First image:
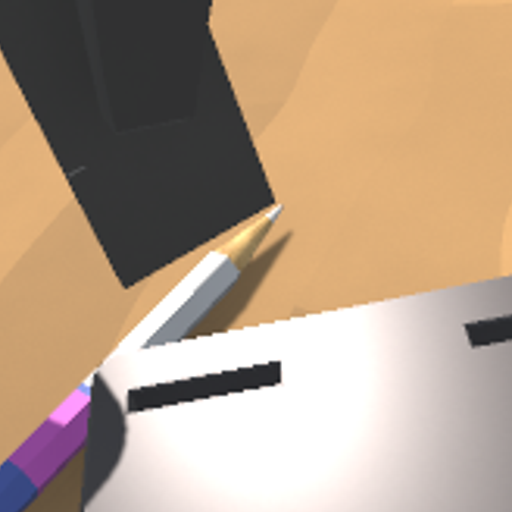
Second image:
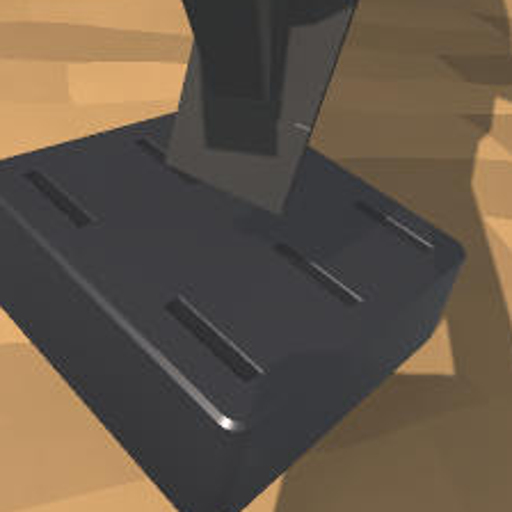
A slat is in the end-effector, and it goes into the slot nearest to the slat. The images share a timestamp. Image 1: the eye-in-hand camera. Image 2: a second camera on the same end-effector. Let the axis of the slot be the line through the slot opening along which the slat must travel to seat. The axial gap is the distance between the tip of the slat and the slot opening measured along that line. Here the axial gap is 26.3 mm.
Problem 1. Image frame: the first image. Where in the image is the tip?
(197, 240)
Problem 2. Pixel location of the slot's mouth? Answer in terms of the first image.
(203, 387)
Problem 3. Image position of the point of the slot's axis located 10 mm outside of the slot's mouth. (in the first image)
(183, 334)
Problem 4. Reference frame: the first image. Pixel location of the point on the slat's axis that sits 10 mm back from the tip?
(167, 173)
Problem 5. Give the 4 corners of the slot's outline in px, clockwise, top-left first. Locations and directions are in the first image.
(129, 391), (278, 362), (280, 382), (128, 411)
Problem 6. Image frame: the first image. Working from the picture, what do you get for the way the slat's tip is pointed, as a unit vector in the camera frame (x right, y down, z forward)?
[0.34, 0.80, 0.50]
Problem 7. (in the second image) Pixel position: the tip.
(224, 185)
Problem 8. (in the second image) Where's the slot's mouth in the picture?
(210, 336)
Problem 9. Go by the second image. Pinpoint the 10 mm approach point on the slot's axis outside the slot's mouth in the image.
(221, 291)
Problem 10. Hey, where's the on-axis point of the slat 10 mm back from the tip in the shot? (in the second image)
(239, 134)
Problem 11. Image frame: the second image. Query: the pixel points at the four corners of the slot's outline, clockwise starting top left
(162, 304), (178, 296), (261, 371), (246, 382)
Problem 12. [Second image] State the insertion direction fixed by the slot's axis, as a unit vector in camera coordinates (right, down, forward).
[-0.23, 0.87, 0.43]
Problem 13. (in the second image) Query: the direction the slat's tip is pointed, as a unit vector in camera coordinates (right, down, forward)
[-0.27, 0.83, 0.49]
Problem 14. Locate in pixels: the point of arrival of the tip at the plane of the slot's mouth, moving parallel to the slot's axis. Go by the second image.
(196, 309)
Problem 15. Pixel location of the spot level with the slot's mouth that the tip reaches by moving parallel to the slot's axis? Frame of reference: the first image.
(248, 391)
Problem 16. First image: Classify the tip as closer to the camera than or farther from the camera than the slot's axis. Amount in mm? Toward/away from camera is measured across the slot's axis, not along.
3.5 mm closer
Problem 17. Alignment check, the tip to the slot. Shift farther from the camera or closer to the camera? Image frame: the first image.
farther
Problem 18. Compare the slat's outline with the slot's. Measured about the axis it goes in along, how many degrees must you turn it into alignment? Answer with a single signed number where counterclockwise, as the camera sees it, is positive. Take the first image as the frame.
-23 degrees
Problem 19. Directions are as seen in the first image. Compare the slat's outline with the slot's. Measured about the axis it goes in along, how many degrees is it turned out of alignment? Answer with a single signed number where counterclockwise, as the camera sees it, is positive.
+23 degrees
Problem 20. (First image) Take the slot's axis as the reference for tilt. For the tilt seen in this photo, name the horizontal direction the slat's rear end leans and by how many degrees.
Left, 4°
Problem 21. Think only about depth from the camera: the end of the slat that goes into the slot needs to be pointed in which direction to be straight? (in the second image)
Toward the camera
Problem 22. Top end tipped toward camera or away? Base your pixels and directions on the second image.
toward
